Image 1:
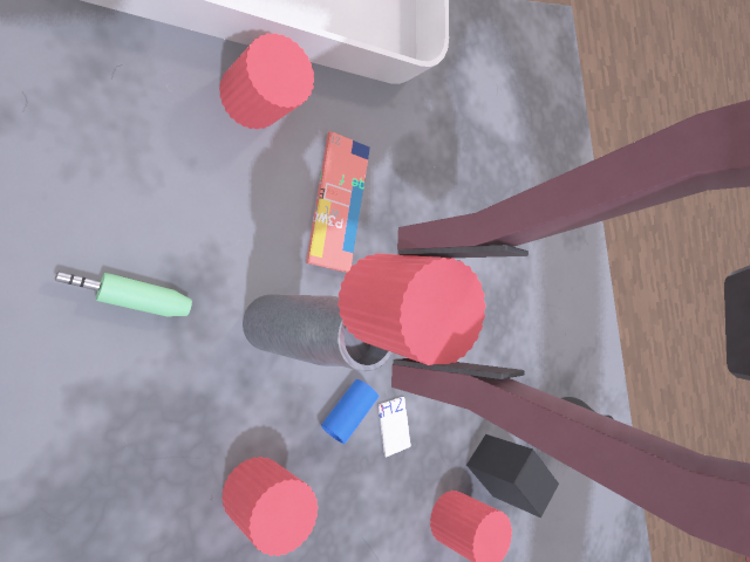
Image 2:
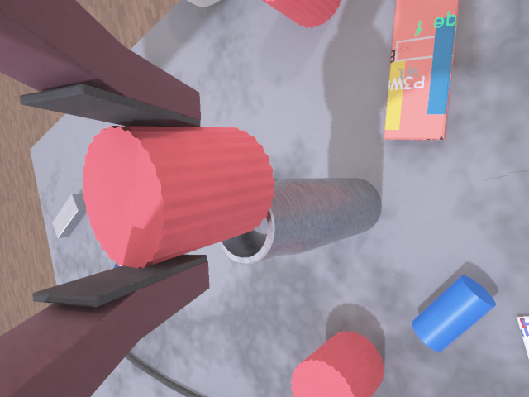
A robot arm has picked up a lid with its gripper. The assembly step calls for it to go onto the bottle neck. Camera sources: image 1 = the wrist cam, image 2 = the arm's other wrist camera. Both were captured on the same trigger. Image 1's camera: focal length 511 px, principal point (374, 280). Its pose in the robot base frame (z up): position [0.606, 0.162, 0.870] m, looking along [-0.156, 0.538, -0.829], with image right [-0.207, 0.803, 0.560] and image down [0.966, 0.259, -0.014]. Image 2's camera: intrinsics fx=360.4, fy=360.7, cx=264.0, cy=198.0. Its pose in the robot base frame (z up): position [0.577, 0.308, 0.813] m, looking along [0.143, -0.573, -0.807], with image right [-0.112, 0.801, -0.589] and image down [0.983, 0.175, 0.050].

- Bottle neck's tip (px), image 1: (369, 336)
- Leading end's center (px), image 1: (378, 298)
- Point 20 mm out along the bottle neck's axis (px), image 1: (409, 341)
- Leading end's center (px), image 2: (231, 181)
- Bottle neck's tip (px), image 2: (240, 224)
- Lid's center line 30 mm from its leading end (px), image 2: (126, 198)
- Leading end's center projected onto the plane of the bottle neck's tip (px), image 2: (239, 181)
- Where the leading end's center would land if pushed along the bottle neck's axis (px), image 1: (372, 298)
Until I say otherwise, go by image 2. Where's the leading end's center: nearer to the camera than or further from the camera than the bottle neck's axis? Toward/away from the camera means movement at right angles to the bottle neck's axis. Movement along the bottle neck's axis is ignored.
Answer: Nearer
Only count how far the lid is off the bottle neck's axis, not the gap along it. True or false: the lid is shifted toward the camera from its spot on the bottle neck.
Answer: True
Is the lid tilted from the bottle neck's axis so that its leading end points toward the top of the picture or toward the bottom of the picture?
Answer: Up
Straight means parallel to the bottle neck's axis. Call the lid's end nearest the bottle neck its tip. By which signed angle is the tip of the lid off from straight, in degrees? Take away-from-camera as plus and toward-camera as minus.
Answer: -2.2°
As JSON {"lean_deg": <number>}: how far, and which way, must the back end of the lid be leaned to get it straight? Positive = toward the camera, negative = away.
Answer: {"lean_deg": 2.2}
